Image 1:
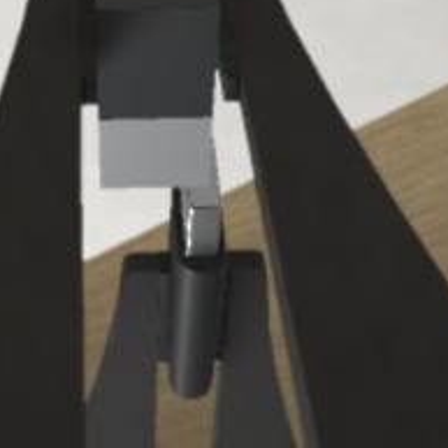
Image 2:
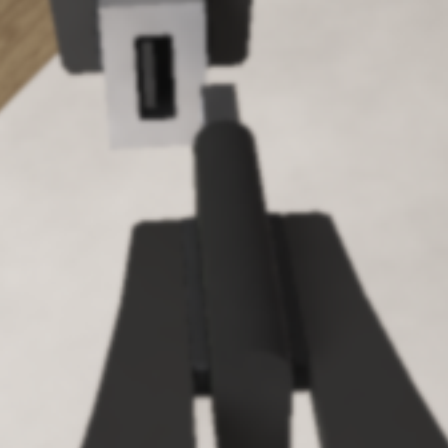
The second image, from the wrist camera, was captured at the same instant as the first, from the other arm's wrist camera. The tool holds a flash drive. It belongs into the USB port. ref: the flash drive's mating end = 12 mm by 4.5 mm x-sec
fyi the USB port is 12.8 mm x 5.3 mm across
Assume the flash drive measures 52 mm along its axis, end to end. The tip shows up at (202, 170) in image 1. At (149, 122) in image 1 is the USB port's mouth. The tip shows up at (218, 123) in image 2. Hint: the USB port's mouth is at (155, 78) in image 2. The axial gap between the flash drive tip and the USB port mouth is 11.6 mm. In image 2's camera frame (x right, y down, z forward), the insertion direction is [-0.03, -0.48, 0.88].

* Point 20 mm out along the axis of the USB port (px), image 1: (147, 214)
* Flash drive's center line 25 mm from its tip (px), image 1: (194, 267)
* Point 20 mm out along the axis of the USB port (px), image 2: (159, 154)
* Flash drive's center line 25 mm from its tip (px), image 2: (232, 243)
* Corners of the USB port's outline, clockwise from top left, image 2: (133, 35), (173, 33), (177, 119), (138, 121)
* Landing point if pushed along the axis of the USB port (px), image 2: (212, 82)
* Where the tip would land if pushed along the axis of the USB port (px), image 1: (205, 115)
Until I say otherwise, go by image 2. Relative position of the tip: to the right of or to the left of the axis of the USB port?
Right
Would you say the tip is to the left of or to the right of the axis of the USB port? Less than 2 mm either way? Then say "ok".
Right
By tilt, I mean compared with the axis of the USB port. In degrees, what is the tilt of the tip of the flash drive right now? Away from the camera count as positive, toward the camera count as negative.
-3°
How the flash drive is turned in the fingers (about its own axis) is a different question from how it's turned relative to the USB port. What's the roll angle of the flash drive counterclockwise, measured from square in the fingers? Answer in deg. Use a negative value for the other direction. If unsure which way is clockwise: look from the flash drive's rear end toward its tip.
0
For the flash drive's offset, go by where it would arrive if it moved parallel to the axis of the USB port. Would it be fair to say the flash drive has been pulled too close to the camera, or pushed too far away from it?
pushed
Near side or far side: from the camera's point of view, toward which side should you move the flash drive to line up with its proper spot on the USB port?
Near side
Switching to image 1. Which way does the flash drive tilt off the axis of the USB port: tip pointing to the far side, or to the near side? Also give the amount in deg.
Near side, 3 degrees
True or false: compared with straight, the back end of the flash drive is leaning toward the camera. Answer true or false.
false
